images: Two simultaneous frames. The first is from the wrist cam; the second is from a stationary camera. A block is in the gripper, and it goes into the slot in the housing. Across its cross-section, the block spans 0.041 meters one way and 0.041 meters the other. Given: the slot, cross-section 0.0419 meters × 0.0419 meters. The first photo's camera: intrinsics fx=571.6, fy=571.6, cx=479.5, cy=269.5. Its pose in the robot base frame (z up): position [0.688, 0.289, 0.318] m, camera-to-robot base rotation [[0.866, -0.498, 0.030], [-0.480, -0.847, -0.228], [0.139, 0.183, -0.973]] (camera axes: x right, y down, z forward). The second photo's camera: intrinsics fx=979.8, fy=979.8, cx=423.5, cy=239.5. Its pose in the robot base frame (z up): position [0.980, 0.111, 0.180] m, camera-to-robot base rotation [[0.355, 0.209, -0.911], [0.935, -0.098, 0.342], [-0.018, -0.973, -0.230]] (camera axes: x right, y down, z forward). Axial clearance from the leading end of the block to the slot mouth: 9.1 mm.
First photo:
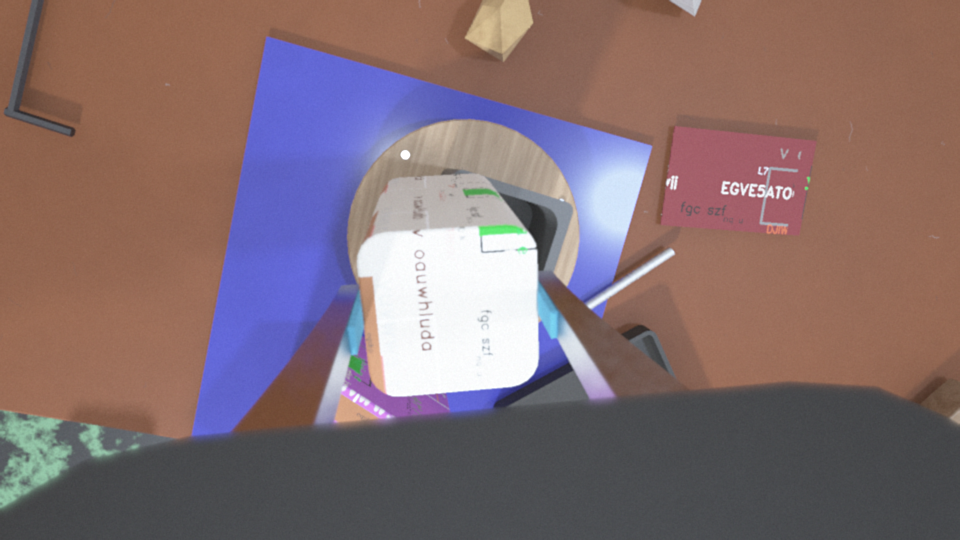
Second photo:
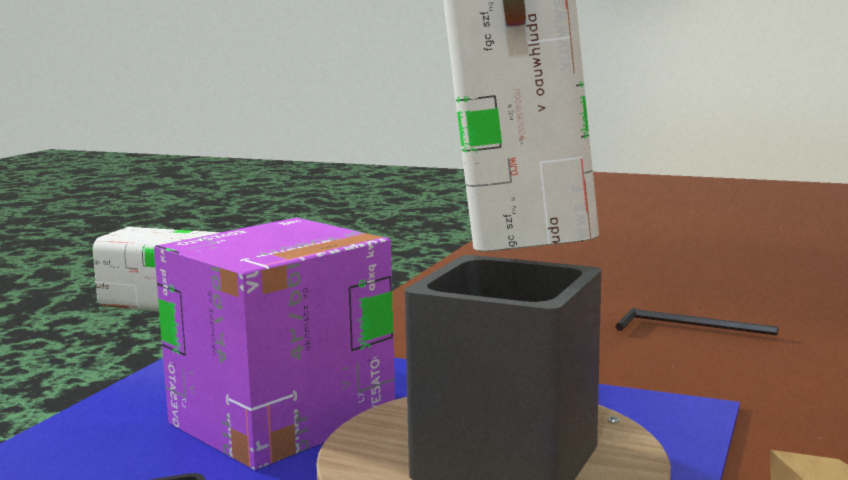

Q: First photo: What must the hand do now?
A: Swing the block's back end 2° right and 7° up in the image, pivoting on its tip. Turn it 20° clockwise, as seen from its back end. Shift the block 23.9 mm right and 8.4 mm down in the image. Then guide it straight in.
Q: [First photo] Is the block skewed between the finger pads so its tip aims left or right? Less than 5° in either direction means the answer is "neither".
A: neither
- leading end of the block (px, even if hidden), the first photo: (439, 230)
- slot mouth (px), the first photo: (498, 247)
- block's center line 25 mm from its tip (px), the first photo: (442, 247)
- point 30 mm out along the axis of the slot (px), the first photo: (512, 259)
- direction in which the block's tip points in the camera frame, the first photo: [-0.10, -0.30, 0.95]
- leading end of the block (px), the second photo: (535, 235)
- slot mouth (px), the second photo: (506, 279)
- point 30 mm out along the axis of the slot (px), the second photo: (506, 186)
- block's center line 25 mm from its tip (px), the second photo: (527, 162)
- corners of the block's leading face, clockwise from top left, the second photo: (478, 231), (589, 218), (599, 239), (474, 253)
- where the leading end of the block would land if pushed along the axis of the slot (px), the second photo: (534, 260)
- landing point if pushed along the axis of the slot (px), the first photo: (437, 227)
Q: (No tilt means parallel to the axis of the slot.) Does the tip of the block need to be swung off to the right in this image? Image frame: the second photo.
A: No.
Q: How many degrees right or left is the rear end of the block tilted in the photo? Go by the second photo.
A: 7° left.
